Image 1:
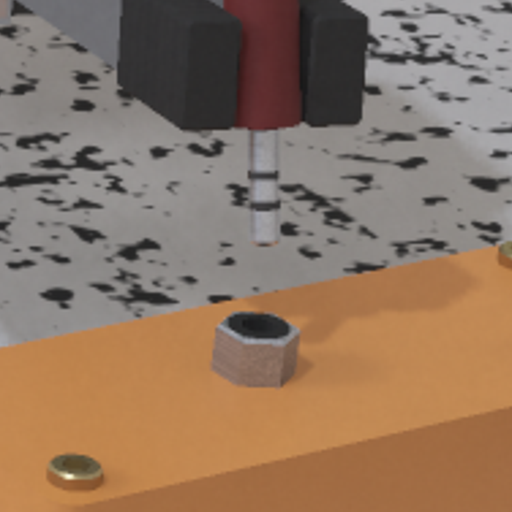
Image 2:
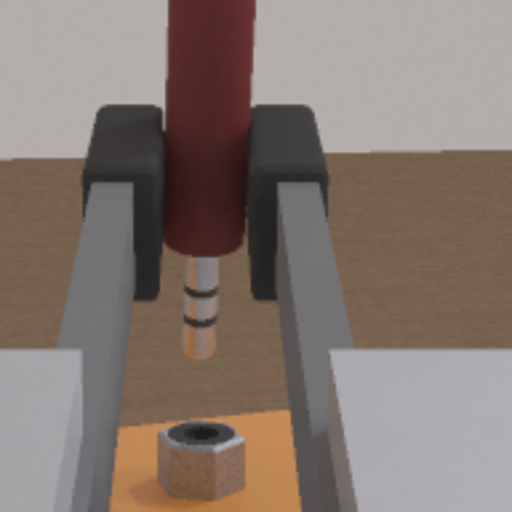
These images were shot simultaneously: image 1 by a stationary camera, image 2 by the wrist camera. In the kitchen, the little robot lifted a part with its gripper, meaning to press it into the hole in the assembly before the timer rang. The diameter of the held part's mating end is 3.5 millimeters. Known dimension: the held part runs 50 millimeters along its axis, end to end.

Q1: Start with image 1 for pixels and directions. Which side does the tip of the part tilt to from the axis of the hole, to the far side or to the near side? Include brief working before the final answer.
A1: If it were straight, the part would be seen about 68° from end-on
It's seen about 81° from end-on
Its upper end leans 81 - 68 = 13° to the far side, so its tip points to the near side
Final answer: near side
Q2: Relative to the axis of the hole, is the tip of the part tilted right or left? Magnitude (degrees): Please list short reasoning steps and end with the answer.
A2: Tip at [265, 244]
20 mm back along its center line: [262, 72]
If it were straight, that would be at [285, 83]
The difference has a component of 24.3 px left
At about 8.85 px/mm, that's 24.3 / 8.85 = 2.7 mm
Its upper end leans asin(2.7 / 20) = 8° that way, so its tip points right
Final answer: 8° right
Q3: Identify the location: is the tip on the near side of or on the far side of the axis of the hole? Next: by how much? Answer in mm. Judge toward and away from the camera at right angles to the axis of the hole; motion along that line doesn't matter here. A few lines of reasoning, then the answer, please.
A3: Image 1: tip at [265, 244], hole at [258, 325]
Image 2: tip at [198, 353], hole at [201, 433]
Let g be the gap along the axis, d the offset away from image 1's camera, and s the offset to the right in image 1
s ≈ -0.4 mm
In image 1 it looks 9.4 mm out along the axis: 0.92 g + 0.4 d = 9.4
In image 2 it looks 8.4 mm out along the axis: 0.94 g - 0.31 d + 0.14 s = 8.4
Solving: g = 9.5 mm, d = 1.6 mm
Final answer: 1.6 mm to the far side
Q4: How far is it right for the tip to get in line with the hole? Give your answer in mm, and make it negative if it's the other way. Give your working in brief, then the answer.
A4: Tip at [265, 244], hole at [258, 325]
Gap along the axis ≈ 9.5 mm
Pushed straight in, it lands at [255, 319]
Its miss has a component of 3.8 px left
Scale that way ≈ 8.72 px/mm
Offset = 3.8 / 8.72 = 0.4 mm
Final answer: 0.4
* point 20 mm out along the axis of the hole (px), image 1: [278, 166]
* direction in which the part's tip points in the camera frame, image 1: [0.03, 0.99, 0.14]
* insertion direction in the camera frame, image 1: [-0.07, 0.92, 0.37]
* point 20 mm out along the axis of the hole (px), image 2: [201, 254]
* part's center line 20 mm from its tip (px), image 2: [205, 185]
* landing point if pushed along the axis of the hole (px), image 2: [198, 438]
